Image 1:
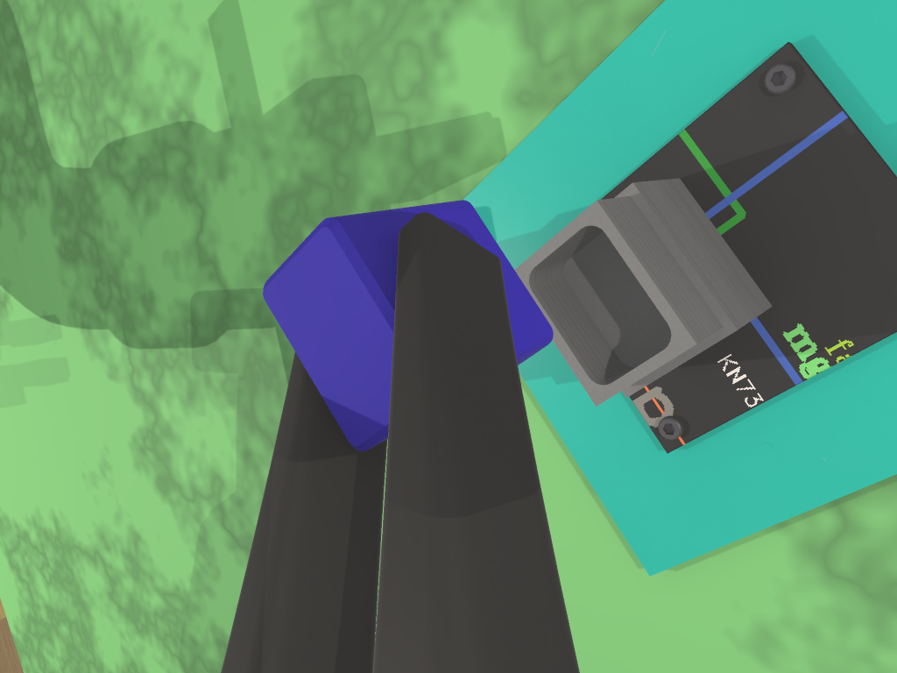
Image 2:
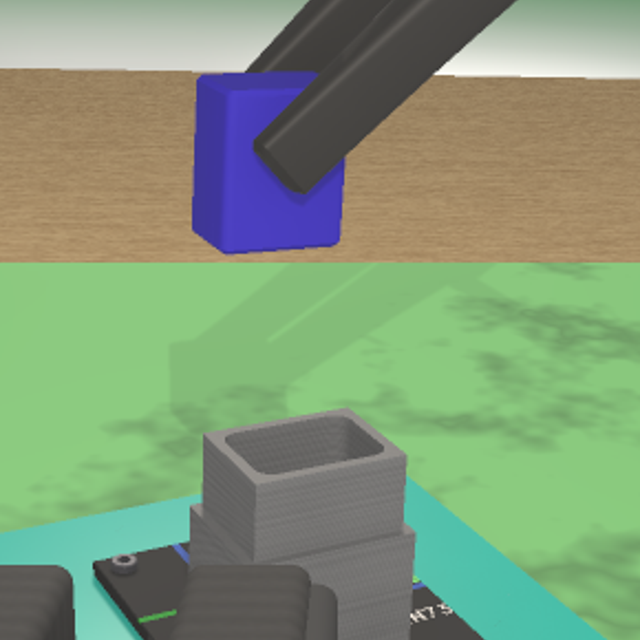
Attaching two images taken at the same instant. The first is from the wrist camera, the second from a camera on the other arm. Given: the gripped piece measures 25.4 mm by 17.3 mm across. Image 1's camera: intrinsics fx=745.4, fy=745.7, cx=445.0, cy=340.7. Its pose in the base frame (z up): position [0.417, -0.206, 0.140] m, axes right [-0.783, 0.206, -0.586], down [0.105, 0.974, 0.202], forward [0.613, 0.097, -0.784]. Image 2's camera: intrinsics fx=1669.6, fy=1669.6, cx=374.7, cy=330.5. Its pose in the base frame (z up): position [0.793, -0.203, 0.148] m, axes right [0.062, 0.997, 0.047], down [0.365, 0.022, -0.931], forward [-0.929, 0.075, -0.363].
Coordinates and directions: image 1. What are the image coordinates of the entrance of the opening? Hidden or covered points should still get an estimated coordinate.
(596, 306)

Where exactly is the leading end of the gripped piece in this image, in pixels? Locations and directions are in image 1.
(475, 295)

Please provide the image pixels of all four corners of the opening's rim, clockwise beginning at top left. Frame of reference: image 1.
(522, 277), (594, 217), (679, 340), (598, 391)

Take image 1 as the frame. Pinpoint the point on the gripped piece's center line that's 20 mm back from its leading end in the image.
(396, 321)

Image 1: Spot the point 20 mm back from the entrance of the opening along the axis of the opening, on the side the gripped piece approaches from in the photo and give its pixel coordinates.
(549, 325)

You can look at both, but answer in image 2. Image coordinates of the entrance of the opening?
(304, 443)

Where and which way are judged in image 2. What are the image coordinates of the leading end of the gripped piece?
(265, 239)

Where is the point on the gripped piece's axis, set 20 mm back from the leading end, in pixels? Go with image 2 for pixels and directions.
(270, 138)

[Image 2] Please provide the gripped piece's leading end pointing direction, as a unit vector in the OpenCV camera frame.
[-0.07, 0.94, 0.33]

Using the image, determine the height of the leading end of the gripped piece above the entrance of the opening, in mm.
43 mm

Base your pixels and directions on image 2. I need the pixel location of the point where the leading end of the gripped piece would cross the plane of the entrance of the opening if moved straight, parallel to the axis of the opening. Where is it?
(260, 439)

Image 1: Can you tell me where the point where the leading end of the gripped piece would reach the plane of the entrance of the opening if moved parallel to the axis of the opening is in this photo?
(595, 261)

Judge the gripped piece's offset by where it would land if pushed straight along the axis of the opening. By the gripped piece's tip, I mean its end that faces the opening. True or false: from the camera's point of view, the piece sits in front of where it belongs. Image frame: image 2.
False

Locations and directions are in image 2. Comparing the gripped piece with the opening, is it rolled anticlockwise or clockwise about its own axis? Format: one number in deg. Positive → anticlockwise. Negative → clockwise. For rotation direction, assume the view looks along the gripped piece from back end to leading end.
-1

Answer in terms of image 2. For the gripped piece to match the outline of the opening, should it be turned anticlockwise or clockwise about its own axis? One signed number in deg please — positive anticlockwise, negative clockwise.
+1

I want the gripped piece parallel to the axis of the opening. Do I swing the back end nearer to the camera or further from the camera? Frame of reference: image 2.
Nearer

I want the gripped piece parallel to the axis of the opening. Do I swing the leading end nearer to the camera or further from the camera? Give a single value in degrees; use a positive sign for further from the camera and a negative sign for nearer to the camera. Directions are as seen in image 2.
+2

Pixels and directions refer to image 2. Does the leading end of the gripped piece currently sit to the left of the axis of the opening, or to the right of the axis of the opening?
Left

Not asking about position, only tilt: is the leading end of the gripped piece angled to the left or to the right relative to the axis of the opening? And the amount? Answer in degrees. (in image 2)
Left, 1°

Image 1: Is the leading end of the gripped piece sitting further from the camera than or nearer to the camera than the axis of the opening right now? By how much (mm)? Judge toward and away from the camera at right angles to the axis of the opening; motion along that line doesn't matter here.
Nearer, 3 mm

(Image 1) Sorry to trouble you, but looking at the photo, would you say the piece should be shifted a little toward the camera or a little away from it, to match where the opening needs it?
away
